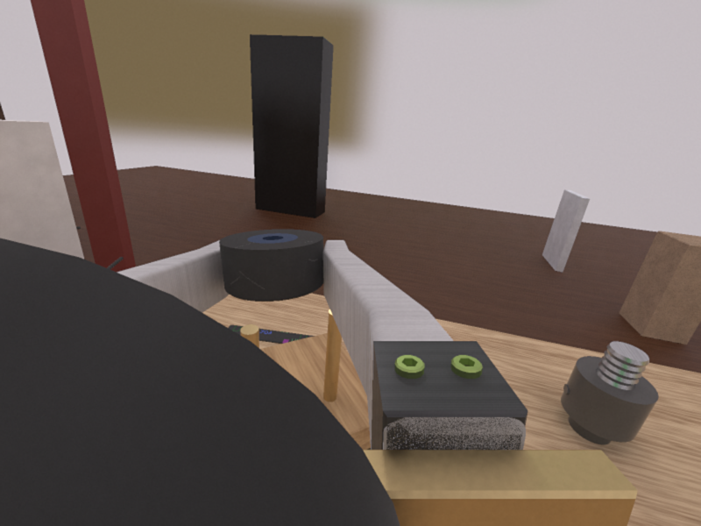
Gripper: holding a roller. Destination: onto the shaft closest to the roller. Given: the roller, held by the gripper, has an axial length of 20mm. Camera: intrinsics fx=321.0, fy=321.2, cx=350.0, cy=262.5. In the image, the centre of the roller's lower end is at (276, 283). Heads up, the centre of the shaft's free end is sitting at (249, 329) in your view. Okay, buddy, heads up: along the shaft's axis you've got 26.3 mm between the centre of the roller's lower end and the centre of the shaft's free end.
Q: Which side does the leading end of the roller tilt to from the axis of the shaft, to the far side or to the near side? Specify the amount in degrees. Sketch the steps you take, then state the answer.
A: If it were straight, the roller would be seen about 63° from end-on
It's seen about 71° from end-on
Its top leans 71 - 63 = 8° to the far side, so its leading end points to the near side
=> near side, 8 degrees
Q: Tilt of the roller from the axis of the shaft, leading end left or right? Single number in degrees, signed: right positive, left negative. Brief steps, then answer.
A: Leading end at (276, 283)
10 mm back along its center line: (274, 260)
If it were straight, that would be at (275, 261)
The difference has a component of 1.2 px left
At about 2.48 px/mm, that's 1.2 / 2.48 = 0.5 mm
Its top leans asin(0.5 / 10) = 3° that way, so its leading end points right
=> 3
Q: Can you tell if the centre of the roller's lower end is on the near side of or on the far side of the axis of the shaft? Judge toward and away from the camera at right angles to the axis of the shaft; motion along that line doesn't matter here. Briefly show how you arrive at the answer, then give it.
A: Leading end at (276, 283), shaft at (249, 329)
Gap along the axis ≈ 26.3 mm
Pushed straight on, it lands at (276, 335)
Its miss has a component of 7.8 px to the near side
Scale that way ≈ 1.28 px/mm
Offset = 7.8 / 1.28 = 6.1 mm
=> near side
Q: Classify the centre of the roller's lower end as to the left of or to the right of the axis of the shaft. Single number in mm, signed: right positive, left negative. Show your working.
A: Leading end at (276, 283), shaft at (249, 329)
Gap along the axis ≈ 26.3 mm
Pushed straight on, it lands at (276, 335)
Its miss has a component of 26.8 px right
Scale that way ≈ 2.26 px/mm
Offset = 26.8 / 2.26 = 11.9 mm
=> 11.9
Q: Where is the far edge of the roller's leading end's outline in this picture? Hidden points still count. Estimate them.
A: (274, 269)
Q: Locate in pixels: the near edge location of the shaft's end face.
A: (249, 334)
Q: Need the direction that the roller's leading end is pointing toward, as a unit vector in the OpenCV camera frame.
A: [0.00, 0.96, 0.28]
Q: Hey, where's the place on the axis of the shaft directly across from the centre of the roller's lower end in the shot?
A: (247, 278)
